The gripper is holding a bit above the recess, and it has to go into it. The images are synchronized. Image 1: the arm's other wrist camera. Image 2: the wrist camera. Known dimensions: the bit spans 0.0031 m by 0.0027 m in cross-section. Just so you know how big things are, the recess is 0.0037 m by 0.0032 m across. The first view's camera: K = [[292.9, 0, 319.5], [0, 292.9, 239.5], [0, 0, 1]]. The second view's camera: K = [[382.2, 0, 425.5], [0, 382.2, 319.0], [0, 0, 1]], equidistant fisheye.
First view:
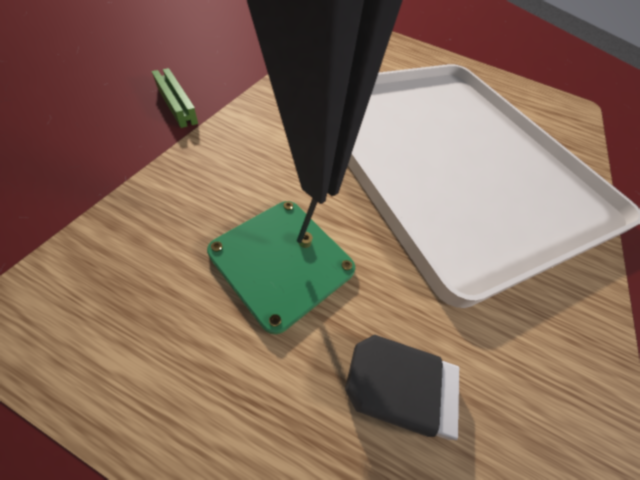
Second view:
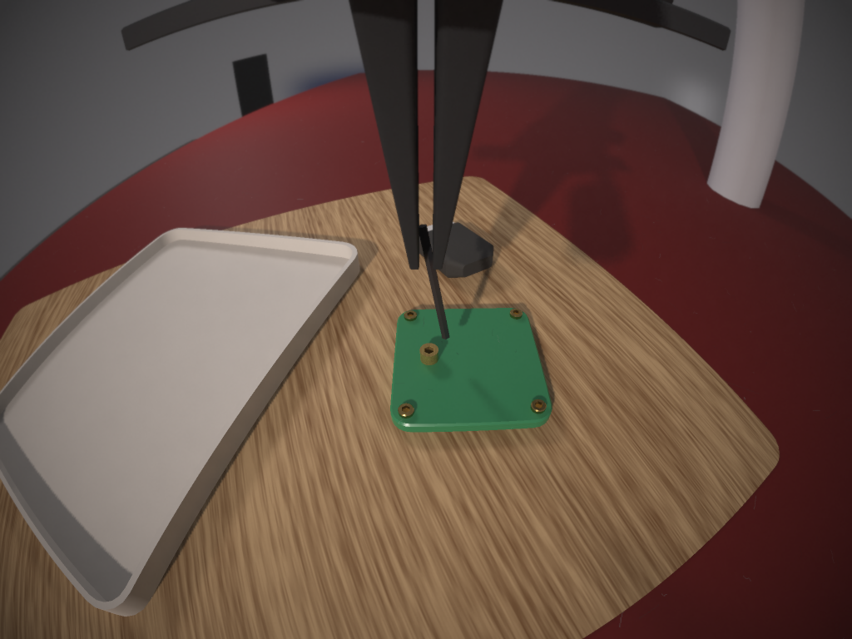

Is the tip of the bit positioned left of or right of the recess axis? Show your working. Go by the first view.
Tip at (299, 241), recess at (305, 237)
Gap along the axis ≈ 4.5 mm
Pushed straight in, it lands at (298, 246)
Its miss has a component of 5.8 px left
Scale that way ≈ 2.01 px/mm
Offset = 5.8 / 2.01 = 2.9 mm
=> left
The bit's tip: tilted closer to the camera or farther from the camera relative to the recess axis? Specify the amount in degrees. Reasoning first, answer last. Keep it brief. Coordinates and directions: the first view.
Tip at (299, 241)
20 mm back along its center line: (309, 213)
If it were straight, that would be at (302, 215)
The difference has a component of 3.0 px farther from the camera
At about 1.84 px/mm, that's 3.0 / 1.84 = 1.6 mm
Its top leans asin(1.6 / 20) = 5° that way, so its tip points closer to the camera
=> closer, 5 degrees
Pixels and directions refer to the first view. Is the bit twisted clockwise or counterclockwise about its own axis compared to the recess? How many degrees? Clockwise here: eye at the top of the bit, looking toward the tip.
Can't tell exactly from this view: probably between 12 degrees clockwise and 20 degrees counterclockwise. A closer look or another angle would help.
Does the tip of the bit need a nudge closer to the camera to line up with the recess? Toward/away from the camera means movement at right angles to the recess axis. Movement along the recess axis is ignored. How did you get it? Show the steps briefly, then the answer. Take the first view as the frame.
The first view: tip at (299, 241), recess at (305, 237)
The second view: tip at (445, 336), recess at (429, 349)
Let g be the gap along the axis, d the offset away from the first view's camera, and s the offset to the right in the first view
s ≈ -2.9 mm
In the first view it looks -2.2 mm out along the axis: 0.56 g + 0.83 d + 0.01 s = -2.2
In the second view it looks 4.4 mm out along the axis: 0.69 g - 0.49 d + 0.53 s = 4.4
Solving: g = 4.6 mm, d = -5.7 mm
=> no
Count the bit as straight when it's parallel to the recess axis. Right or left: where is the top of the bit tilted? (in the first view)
right
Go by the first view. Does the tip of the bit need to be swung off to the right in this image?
Yes.
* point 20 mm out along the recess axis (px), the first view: (309, 212)
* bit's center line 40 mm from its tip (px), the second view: (424, 237)
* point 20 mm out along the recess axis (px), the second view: (427, 307)
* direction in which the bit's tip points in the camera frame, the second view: [0.19, 0.77, 0.61]
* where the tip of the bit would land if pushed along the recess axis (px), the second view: (445, 345)
